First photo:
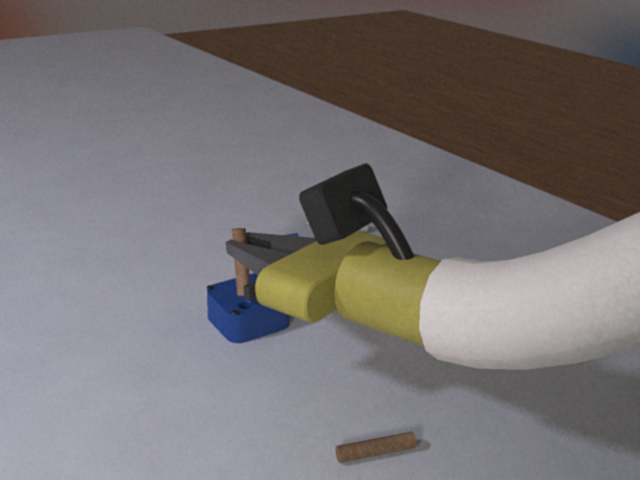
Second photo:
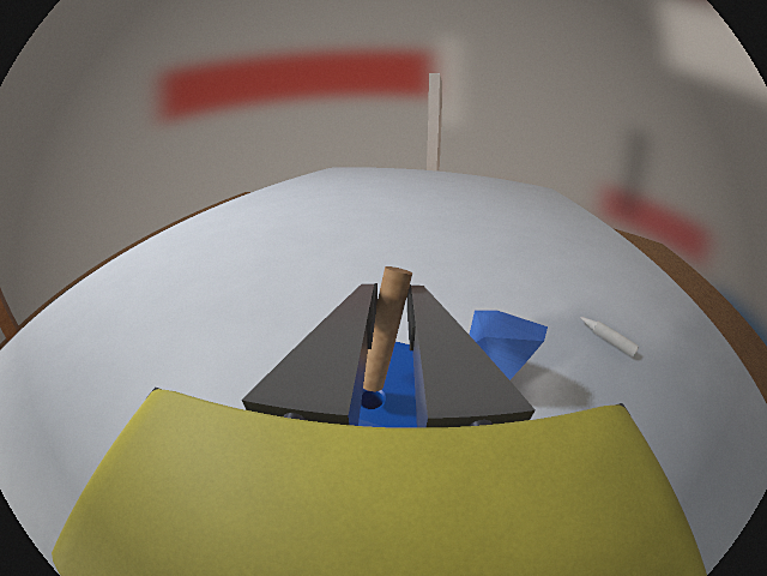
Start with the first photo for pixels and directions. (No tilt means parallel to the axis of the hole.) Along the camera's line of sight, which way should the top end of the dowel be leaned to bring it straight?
Toward the camera
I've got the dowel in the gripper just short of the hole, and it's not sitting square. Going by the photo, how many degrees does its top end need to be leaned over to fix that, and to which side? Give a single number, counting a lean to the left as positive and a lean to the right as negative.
-5°
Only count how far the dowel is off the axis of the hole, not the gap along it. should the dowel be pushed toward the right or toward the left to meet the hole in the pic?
toward the right
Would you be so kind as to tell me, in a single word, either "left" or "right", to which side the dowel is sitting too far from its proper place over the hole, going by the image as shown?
left
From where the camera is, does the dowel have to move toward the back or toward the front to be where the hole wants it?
front
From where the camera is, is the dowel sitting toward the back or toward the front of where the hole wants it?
back
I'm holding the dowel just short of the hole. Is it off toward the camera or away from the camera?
It's off away from the camera.
